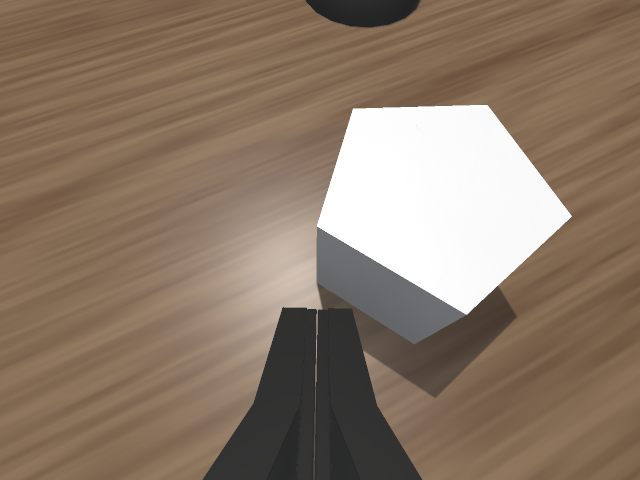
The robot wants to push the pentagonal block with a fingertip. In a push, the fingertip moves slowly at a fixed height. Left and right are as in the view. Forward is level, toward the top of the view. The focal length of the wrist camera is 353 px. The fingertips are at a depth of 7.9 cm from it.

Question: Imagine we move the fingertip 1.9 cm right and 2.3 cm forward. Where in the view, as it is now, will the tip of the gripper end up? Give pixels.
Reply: (390, 250)

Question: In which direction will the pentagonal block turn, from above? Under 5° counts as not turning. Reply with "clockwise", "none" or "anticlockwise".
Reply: none

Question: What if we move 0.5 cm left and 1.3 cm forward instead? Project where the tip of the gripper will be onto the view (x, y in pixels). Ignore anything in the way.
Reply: (296, 288)

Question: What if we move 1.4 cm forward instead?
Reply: (316, 287)

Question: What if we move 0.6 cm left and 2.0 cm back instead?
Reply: (285, 448)
